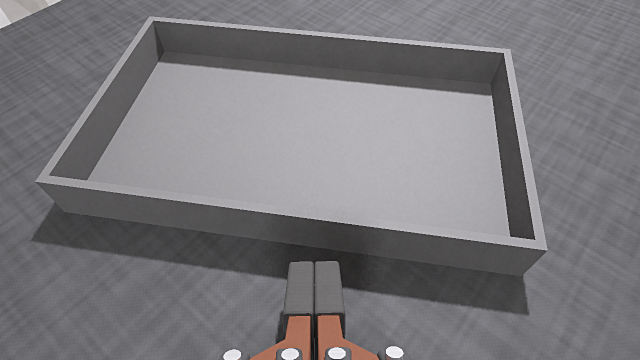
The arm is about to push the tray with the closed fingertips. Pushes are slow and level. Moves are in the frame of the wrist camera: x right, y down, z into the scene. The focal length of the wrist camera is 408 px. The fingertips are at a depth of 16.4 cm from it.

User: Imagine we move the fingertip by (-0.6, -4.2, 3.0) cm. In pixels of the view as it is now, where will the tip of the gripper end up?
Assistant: (303, 180)

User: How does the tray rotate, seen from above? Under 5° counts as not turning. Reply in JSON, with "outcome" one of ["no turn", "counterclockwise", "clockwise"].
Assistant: {"outcome": "no turn"}
